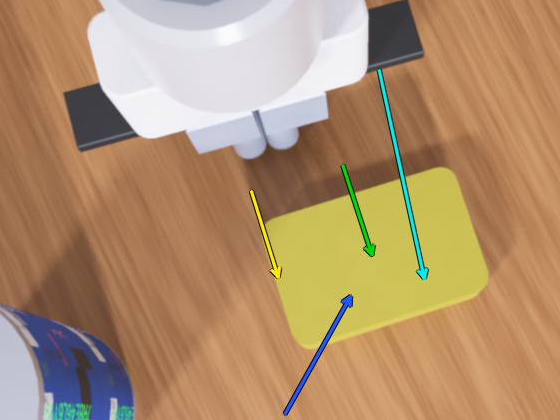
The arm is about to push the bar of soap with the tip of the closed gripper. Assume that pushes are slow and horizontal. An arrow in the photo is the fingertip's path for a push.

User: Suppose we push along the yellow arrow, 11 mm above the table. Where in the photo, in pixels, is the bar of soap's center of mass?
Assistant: [374, 259]

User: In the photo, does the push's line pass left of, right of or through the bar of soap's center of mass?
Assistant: Left of it

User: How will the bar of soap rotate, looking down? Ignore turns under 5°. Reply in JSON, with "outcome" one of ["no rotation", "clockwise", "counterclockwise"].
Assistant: {"outcome": "counterclockwise"}
